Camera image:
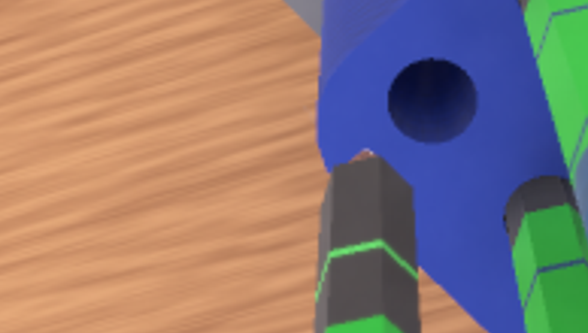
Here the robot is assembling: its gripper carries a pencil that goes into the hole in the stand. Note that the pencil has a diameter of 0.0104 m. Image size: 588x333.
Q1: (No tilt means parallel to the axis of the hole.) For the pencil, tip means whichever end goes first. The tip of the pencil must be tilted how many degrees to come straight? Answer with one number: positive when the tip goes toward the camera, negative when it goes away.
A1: -2°
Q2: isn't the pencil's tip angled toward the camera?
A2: yes
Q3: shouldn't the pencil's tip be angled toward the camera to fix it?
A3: no
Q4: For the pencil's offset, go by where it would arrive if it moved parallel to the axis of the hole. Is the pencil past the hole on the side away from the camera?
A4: Yes
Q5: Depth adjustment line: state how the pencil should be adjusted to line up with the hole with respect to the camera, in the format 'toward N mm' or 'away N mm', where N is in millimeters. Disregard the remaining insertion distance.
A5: toward 1.9 mm
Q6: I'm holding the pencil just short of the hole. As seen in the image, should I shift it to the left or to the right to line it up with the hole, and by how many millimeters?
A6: To the right, 8.1 mm
